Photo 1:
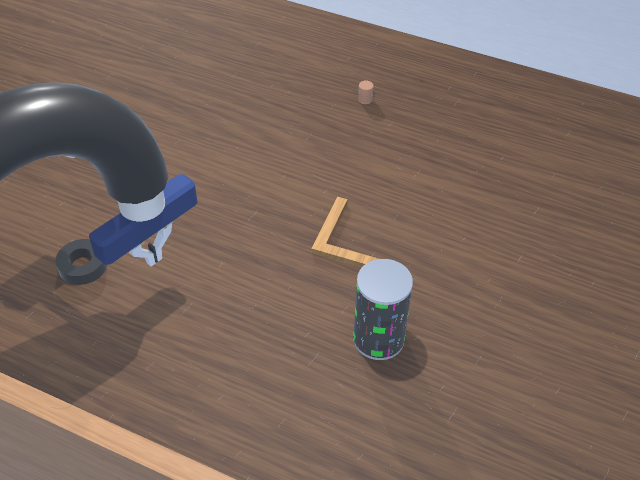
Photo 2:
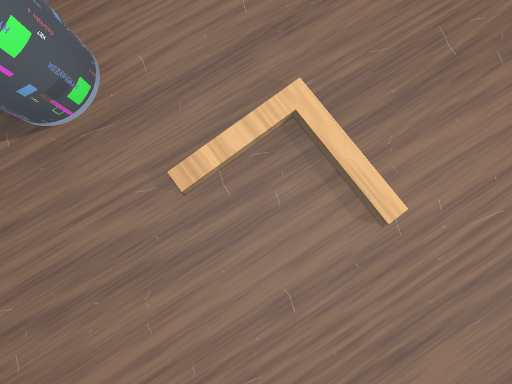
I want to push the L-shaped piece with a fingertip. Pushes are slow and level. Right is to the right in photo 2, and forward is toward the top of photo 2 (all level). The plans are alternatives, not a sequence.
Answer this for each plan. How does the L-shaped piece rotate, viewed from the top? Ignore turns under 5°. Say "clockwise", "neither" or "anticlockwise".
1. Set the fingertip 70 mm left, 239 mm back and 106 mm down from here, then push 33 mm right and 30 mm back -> anticlockwise
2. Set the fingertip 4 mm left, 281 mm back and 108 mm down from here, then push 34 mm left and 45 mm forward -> neither
